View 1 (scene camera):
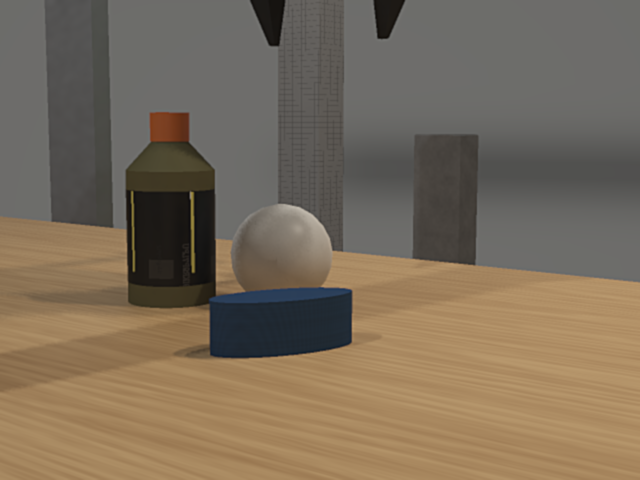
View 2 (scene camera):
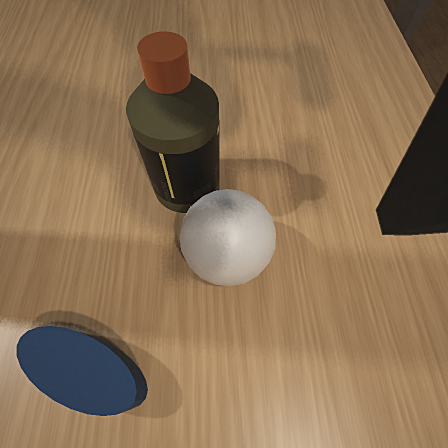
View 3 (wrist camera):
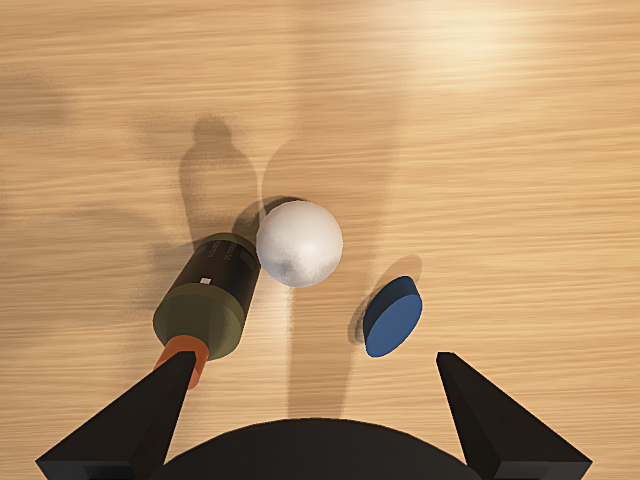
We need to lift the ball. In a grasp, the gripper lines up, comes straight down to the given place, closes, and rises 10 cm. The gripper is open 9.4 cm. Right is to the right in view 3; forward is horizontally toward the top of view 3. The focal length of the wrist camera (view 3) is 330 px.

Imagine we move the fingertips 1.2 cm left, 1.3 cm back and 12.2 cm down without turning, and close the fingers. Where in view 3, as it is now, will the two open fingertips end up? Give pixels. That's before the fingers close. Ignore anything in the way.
(237, 239) and (365, 240)

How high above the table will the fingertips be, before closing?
6.2 cm

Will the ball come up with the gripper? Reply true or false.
false
